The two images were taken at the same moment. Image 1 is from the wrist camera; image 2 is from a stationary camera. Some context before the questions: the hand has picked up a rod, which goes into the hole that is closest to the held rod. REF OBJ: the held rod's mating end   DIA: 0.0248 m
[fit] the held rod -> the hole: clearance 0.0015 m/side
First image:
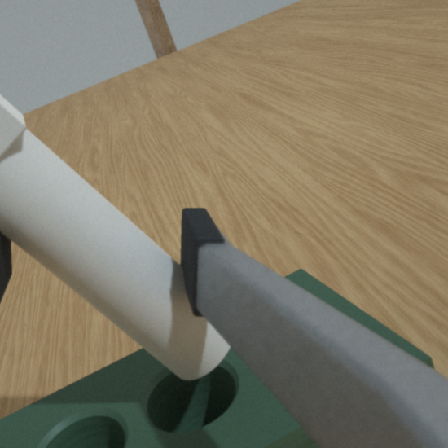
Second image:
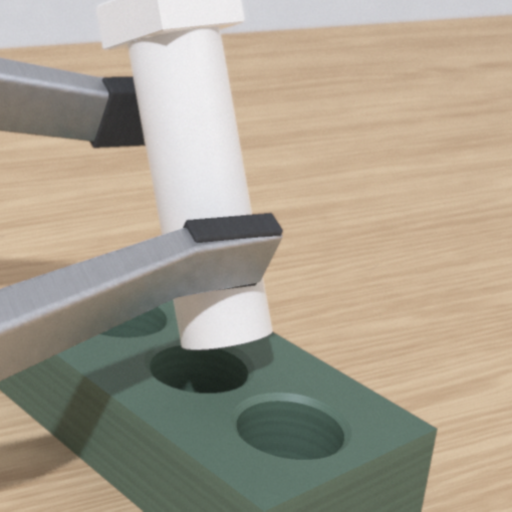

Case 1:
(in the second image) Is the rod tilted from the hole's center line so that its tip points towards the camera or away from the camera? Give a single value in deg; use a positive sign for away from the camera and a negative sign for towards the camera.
-19
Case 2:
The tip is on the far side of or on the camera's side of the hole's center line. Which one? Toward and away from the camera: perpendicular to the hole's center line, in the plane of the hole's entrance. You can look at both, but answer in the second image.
Camera's side
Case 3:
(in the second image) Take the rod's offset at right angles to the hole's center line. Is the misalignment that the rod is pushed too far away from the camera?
No
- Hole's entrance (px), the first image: (188, 391)
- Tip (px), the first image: (203, 341)
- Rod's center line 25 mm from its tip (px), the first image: (143, 290)
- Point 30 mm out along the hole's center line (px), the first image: (152, 307)
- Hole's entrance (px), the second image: (199, 364)
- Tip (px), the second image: (226, 338)
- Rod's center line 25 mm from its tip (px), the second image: (210, 246)
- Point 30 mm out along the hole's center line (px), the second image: (208, 267)
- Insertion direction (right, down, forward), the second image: [-0.06, 0.92, 0.39]
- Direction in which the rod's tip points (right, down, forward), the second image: [0.18, 0.98, 0.06]
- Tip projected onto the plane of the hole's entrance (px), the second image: (222, 379)
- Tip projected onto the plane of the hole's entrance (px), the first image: (217, 376)
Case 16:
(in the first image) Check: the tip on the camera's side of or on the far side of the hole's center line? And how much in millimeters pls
1 mm to the far side
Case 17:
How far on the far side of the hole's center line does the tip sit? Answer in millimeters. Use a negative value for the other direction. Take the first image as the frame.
1
